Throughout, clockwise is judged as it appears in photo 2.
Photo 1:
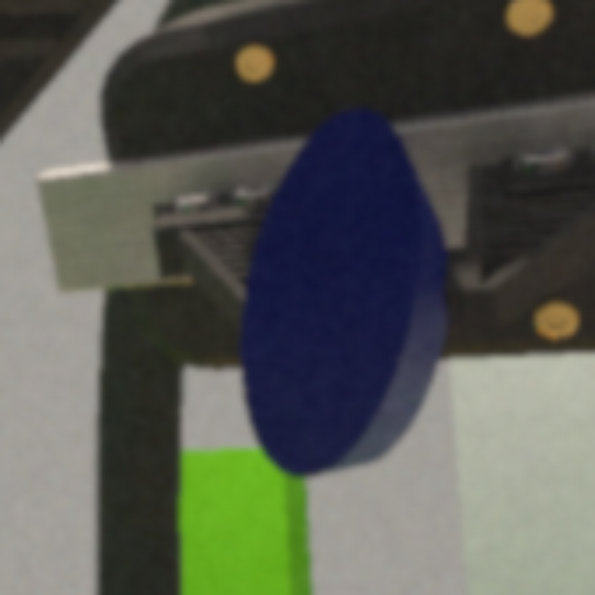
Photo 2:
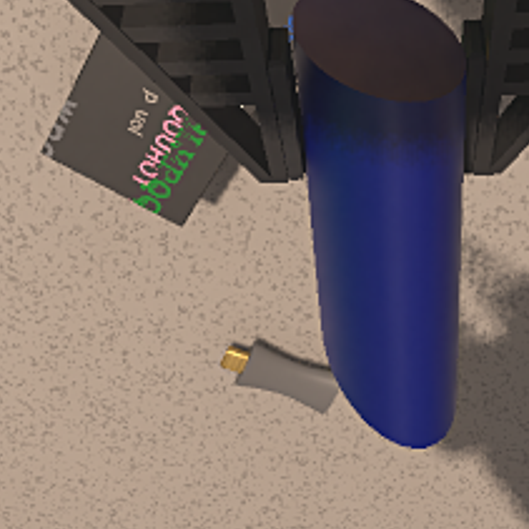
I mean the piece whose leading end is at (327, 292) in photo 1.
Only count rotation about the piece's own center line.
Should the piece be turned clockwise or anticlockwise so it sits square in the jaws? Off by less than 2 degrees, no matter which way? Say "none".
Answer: clockwise

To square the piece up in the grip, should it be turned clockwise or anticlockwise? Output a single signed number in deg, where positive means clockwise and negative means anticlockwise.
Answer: 14
